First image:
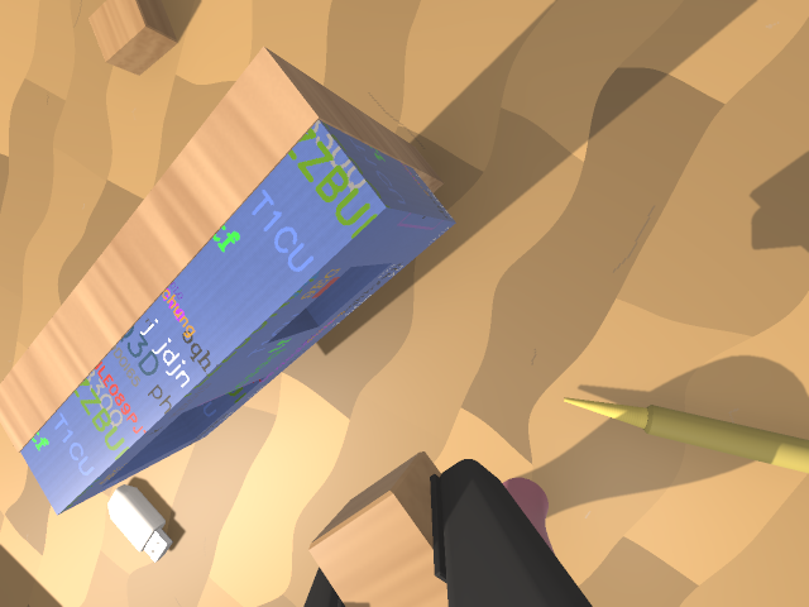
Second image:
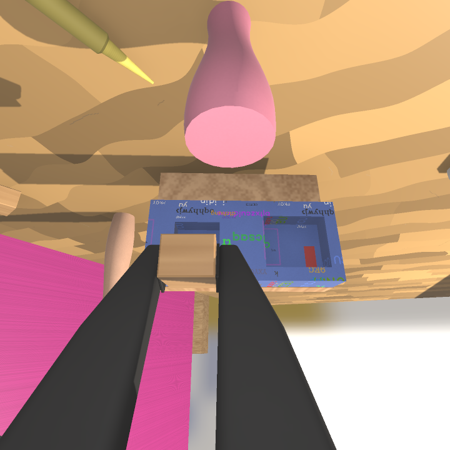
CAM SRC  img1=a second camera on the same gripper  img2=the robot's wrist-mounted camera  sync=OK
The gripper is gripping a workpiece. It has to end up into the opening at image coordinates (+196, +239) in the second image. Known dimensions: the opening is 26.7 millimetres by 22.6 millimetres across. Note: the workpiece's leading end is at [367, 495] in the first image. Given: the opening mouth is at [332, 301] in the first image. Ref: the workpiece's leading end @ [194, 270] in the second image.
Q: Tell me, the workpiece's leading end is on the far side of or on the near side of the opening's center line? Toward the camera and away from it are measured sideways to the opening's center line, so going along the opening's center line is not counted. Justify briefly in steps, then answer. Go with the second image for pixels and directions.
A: The second image: leading end at [194, 270], opening at [196, 239]
The first image: leading end at [367, 495], opening at [332, 301]
Let g be the gap along the axis, d the offset away from the second image's camera, and s the offset to the right in the second image
s ≈ -4.5 mm
In the second image it looks -12.4 mm out along the axis: 0.35 g + 0.94 d + 0.04 s = -12.4
In the first image it looks 29.9 mm out along the axis: 0.98 g + 0.15 d + 0.14 s = 29.9
Solving: g = 35.1 mm, d = -26.1 mm
So: near side
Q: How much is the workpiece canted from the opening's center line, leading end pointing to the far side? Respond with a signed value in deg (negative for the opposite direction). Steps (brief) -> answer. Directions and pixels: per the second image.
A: Leading end at [194, 270]
20 mm back along its center line: [188, 258]
If it were straight, that would be at [190, 256]
The difference has a component of 0.9 px to the near side
At about 2.7 px/mm, that's 0.9 / 2.7 = 0.3 mm
Its tail end leans asin(0.3 / 20) = 1° that way, so its leading end points to the far side
So: 1
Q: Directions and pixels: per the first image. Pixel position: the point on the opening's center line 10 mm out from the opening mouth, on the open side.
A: [358, 336]
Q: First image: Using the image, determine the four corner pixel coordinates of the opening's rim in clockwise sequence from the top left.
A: [266, 343], [351, 267], [392, 263], [319, 326]
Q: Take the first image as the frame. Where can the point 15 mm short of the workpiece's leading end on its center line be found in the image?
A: [422, 574]
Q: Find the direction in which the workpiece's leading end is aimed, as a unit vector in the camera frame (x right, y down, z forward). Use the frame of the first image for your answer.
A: [-0.60, -0.78, 0.16]
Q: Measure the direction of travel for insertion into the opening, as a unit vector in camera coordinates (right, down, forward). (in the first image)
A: [-0.59, -0.79, 0.13]
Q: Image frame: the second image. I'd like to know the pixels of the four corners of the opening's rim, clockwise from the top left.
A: [175, 221], [219, 222], [219, 258], [172, 258]
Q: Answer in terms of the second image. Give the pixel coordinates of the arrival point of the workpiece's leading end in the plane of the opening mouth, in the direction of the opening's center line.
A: [199, 285]
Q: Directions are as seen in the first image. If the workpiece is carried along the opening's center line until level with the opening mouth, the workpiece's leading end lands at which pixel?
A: [251, 327]
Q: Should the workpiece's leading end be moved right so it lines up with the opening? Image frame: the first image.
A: yes
